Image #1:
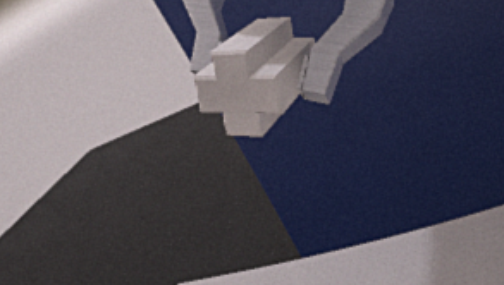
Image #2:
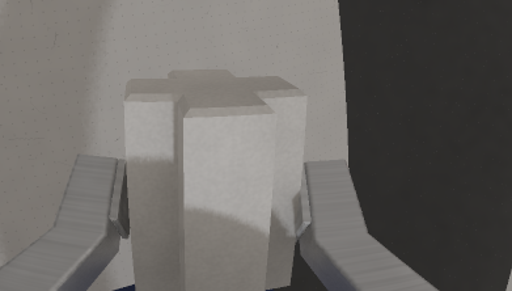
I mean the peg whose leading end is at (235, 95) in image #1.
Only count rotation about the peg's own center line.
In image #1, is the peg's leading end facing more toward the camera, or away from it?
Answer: toward
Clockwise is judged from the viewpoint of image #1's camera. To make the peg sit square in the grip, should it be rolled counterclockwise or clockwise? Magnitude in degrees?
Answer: 11° clockwise
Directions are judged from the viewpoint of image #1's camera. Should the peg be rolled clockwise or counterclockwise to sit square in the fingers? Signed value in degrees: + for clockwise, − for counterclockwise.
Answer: 11
